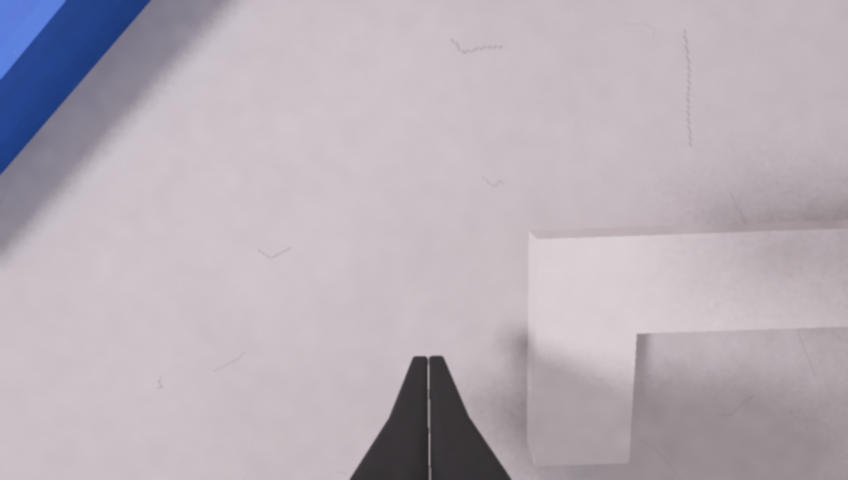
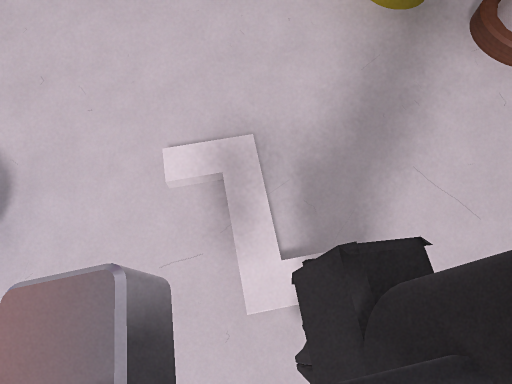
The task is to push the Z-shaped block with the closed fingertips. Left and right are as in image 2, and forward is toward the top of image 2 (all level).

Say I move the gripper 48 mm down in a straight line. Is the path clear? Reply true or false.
false
